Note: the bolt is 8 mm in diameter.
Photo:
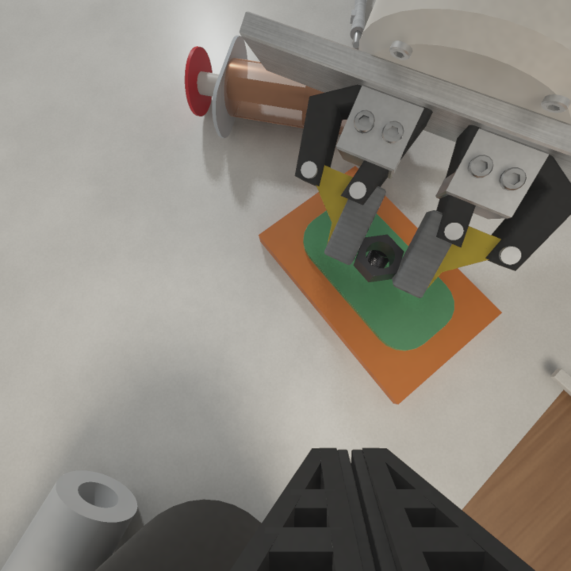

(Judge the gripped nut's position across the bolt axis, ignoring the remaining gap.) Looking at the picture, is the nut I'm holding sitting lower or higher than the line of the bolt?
lower
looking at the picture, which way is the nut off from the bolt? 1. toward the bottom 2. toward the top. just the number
1
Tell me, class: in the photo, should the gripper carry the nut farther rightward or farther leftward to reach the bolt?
It should carry it farther rightward.
